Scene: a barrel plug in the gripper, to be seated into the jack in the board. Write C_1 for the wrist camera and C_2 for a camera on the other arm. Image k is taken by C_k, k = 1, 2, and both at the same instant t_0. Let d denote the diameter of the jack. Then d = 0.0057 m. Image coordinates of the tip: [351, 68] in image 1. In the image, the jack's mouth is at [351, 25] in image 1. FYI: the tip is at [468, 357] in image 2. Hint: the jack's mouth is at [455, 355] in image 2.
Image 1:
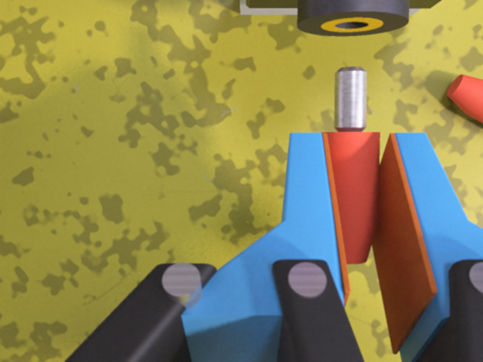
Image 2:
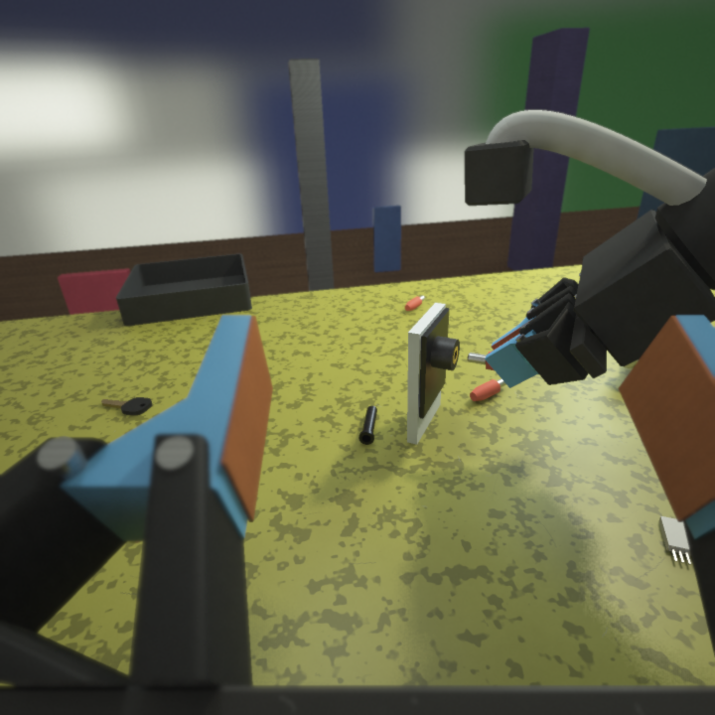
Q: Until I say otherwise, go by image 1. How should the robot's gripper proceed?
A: It's lined up and straight, so slide it straight in.
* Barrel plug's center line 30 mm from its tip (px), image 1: [348, 240]
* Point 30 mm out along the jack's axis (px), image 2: [509, 364]
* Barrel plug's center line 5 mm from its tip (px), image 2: [476, 358]
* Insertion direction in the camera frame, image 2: [-0.90, -0.17, 0.41]
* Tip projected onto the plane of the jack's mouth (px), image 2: [455, 354]
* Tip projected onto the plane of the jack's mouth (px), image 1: [351, 25]
